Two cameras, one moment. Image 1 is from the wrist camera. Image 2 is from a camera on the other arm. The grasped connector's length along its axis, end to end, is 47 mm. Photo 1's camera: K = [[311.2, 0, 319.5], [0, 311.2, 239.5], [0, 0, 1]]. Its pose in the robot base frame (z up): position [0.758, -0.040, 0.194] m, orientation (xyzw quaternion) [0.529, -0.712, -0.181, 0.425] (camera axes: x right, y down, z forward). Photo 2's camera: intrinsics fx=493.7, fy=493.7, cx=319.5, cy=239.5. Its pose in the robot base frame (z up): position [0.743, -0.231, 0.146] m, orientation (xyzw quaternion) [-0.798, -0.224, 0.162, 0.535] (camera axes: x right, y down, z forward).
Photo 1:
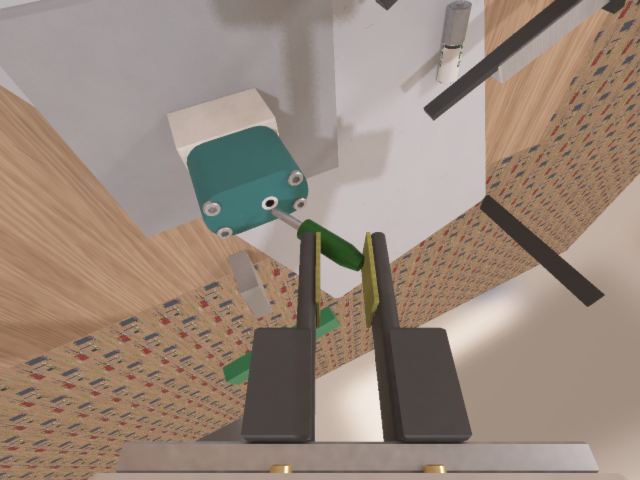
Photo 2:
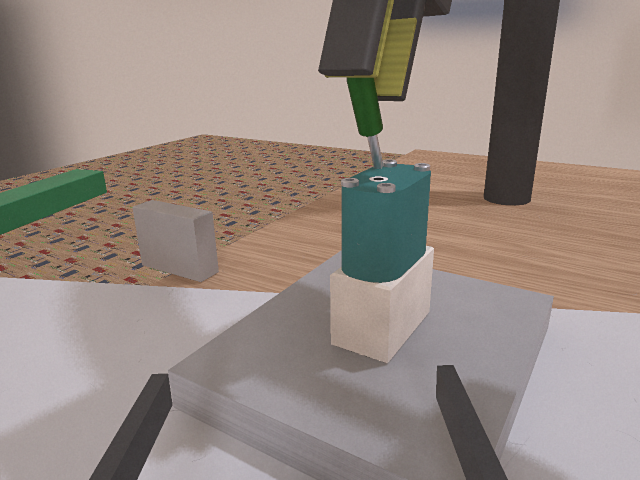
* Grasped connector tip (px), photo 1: (274, 210)
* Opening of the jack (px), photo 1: (269, 203)
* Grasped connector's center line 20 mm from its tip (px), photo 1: (308, 231)
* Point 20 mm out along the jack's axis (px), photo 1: (285, 234)
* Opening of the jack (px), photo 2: (378, 179)
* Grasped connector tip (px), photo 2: (378, 167)
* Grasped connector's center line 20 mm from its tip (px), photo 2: (369, 124)
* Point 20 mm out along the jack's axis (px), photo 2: (379, 129)
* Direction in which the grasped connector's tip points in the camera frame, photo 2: [0.25, 0.69, 0.68]
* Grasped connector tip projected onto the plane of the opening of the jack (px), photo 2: (378, 179)
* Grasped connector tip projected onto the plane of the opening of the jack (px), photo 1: (270, 203)
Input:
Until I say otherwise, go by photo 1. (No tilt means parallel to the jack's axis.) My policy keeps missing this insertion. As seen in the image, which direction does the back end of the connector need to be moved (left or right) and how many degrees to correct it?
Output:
Left, 25 degrees
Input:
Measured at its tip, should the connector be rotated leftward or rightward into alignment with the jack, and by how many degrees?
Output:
Rightward, 25°
